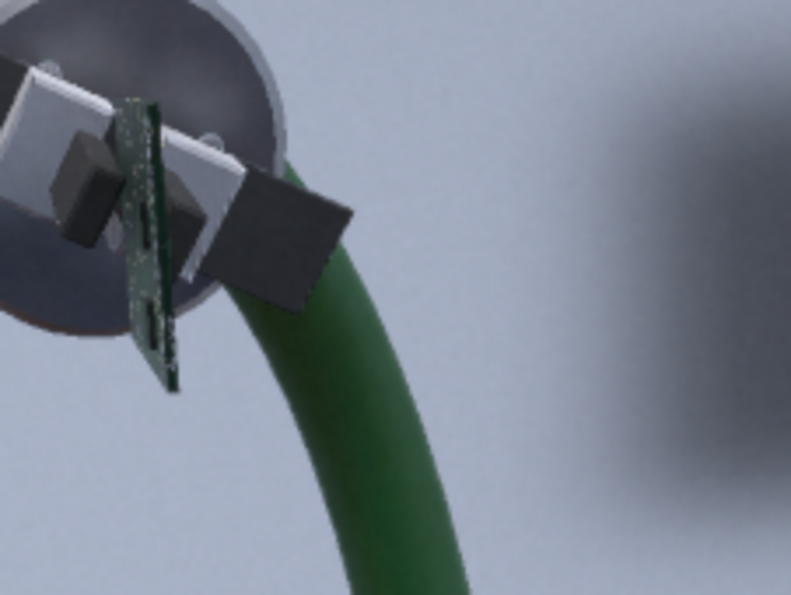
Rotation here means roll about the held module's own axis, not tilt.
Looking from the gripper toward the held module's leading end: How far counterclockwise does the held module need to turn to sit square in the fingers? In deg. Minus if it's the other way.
31
